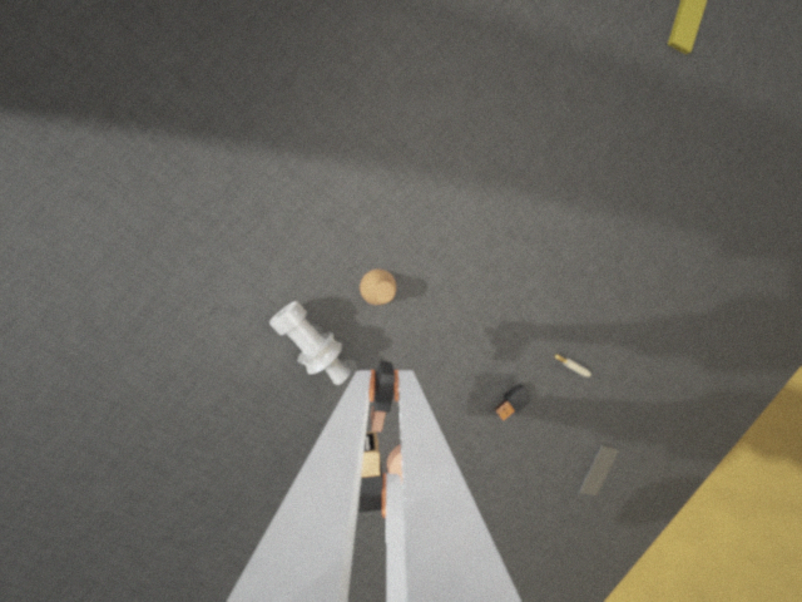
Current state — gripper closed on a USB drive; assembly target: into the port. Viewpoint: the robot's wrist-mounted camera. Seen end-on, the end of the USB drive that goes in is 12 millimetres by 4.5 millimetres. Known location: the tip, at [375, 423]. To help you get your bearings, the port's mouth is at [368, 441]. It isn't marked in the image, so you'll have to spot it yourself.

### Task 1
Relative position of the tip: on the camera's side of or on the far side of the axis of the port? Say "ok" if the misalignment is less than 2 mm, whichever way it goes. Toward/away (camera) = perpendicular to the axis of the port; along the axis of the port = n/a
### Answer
ok

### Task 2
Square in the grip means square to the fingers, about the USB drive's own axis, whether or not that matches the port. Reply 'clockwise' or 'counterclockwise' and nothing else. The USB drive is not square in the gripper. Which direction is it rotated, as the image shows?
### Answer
counterclockwise

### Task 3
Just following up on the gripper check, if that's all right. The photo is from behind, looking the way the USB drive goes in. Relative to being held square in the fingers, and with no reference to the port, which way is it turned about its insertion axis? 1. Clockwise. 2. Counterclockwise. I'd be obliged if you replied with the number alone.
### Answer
2

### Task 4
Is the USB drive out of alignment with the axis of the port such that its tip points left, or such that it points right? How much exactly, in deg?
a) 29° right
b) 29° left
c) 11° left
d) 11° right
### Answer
c

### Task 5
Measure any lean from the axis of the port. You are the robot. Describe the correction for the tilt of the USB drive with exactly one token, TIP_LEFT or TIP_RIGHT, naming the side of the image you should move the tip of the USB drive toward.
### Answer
TIP_RIGHT

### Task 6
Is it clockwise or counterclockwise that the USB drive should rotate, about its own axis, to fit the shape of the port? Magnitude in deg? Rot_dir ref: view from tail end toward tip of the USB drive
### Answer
0°

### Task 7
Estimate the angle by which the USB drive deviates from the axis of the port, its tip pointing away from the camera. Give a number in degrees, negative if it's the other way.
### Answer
-1

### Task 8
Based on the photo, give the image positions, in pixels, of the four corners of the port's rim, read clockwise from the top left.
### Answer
[363, 434], [372, 433], [374, 449], [364, 450]

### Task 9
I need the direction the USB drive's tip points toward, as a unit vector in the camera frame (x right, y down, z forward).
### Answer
[-0.20, 0.95, 0.22]

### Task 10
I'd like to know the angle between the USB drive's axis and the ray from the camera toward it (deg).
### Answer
56°

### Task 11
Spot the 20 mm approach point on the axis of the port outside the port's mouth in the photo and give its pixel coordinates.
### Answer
[368, 406]

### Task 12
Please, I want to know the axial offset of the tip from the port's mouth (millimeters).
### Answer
11 mm

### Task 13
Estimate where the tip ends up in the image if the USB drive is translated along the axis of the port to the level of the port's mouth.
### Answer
[375, 442]
